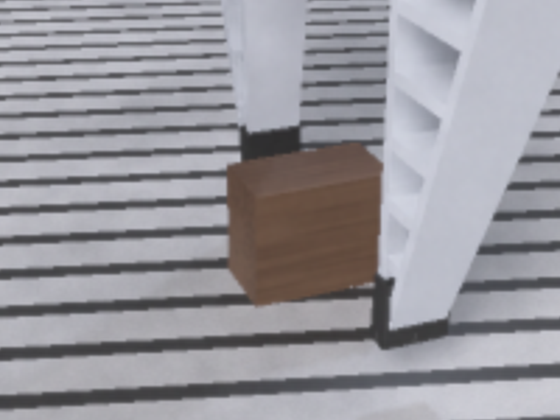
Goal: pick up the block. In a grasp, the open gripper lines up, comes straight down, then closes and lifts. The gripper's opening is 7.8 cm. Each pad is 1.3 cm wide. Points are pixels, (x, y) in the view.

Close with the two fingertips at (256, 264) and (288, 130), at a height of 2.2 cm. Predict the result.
It's held firmly, and lifts cleanly.
